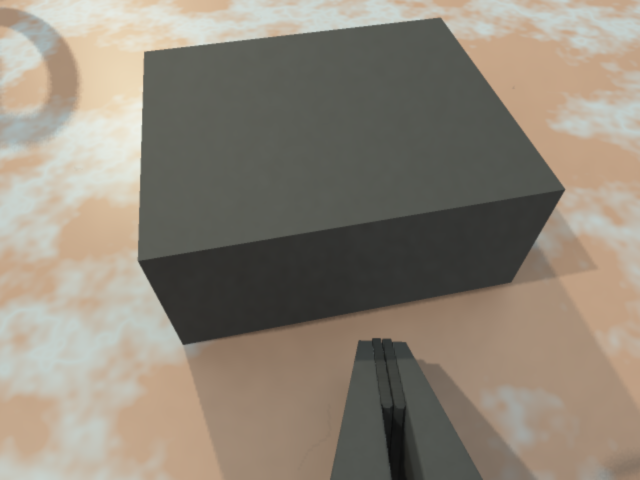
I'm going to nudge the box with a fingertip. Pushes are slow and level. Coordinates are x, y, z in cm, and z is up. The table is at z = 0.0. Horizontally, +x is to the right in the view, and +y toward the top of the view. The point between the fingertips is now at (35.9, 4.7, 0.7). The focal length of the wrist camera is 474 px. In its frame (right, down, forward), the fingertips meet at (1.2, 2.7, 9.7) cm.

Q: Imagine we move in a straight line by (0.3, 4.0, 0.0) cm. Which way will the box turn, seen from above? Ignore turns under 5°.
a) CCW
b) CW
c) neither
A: a
